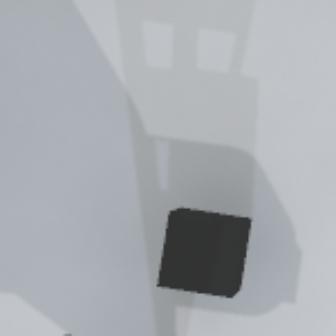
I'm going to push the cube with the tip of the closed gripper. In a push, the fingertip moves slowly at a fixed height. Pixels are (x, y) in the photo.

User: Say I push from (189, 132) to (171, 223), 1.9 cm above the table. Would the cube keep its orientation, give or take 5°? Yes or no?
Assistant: No
